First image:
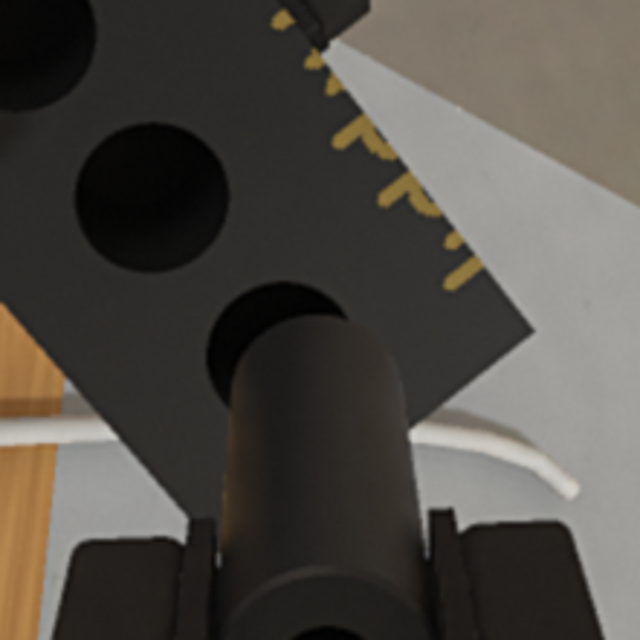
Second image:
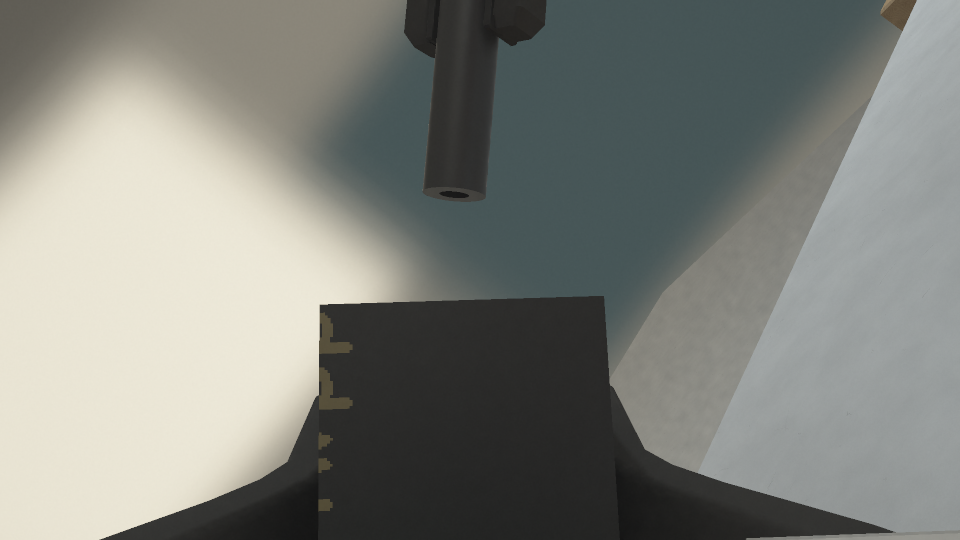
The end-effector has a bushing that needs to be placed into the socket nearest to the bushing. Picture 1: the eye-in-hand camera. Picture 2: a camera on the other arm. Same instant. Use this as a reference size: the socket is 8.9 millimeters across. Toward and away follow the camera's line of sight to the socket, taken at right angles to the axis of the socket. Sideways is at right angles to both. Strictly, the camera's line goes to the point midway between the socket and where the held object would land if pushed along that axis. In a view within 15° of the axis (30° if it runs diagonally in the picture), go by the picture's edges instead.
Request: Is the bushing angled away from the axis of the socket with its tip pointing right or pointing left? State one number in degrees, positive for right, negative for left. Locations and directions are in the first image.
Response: +7.4
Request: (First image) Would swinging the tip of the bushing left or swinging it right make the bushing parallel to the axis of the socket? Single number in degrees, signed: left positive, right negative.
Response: +7.4
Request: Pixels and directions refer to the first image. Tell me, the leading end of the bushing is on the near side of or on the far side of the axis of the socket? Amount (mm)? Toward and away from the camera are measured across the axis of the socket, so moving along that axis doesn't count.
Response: Near side, 4.1 mm
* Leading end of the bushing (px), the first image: x=317, y=397
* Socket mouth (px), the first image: x=281, y=354
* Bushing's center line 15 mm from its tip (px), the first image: x=321, y=508
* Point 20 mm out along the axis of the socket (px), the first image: x=332, y=468
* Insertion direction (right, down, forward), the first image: [-0.18, -0.23, 0.96]
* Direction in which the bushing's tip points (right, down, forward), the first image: [-0.05, -0.24, 0.97]
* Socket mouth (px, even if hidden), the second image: x=471, y=351
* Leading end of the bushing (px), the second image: x=454, y=194
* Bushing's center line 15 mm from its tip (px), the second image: x=463, y=87
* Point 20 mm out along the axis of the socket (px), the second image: x=467, y=207
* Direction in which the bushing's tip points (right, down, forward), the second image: [-0.08, 0.99, -0.13]
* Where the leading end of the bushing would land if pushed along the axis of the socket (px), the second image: x=458, y=348
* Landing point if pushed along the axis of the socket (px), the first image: x=265, y=287
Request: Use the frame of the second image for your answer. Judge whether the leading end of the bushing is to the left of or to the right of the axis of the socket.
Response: Left
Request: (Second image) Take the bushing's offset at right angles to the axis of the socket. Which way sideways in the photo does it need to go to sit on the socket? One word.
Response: right
